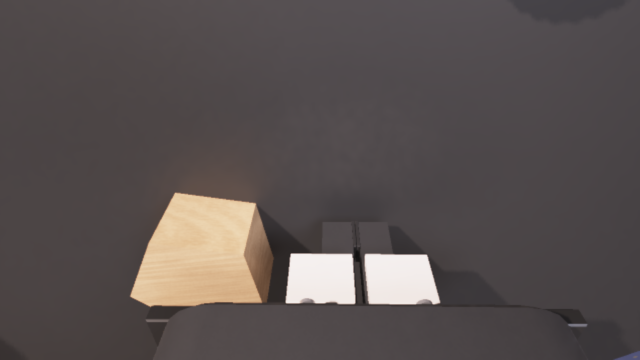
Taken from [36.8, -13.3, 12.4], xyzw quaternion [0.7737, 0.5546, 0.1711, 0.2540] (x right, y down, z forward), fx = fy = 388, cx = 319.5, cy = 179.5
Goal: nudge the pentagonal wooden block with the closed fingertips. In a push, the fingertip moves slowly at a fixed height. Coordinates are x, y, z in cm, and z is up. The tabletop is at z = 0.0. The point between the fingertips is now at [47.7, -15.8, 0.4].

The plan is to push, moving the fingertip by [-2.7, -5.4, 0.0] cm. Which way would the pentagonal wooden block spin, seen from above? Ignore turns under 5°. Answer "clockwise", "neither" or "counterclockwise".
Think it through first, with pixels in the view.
The push goes from [354, 228] to [207, 212].
In the view, it goes mostly left.
The center of mass is at [207, 261]. Projected to the push's height, it's at [213, 244].
The push's line passes above the center of mass.
Pushing left, above the center of mass, turns it counterclockwise.
Answer: counterclockwise

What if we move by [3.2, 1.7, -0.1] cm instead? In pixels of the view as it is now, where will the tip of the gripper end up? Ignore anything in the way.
[410, 268]
